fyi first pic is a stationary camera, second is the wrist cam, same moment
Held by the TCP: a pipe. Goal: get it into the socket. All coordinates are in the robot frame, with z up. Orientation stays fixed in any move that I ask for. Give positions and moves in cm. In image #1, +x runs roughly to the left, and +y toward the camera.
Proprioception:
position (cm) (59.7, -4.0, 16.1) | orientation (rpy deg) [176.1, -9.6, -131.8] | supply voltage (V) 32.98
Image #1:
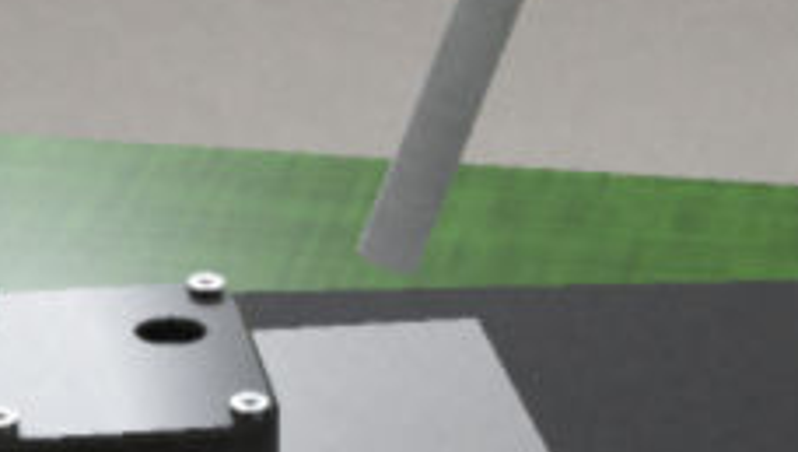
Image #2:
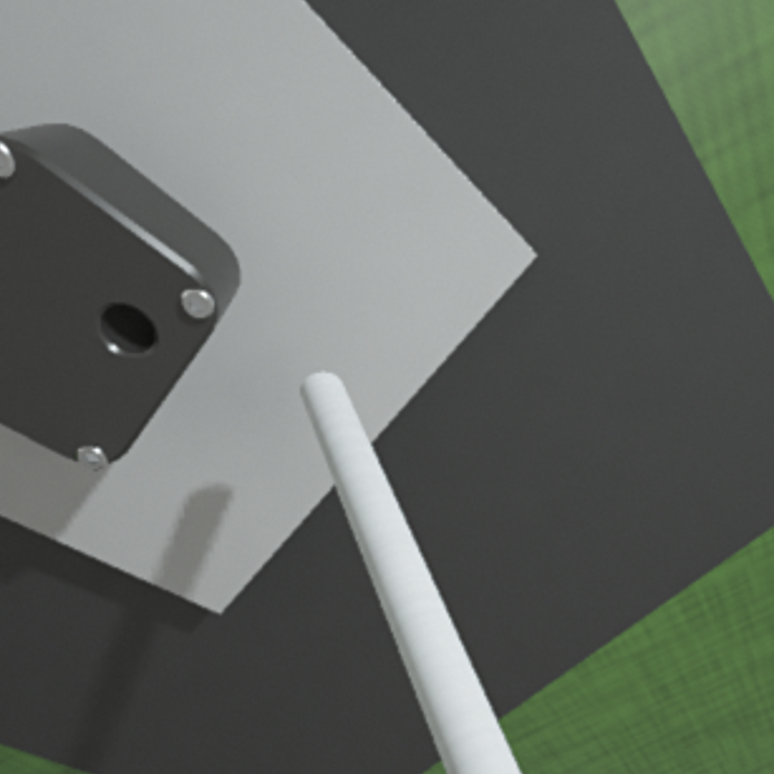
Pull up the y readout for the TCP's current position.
-4.0 cm
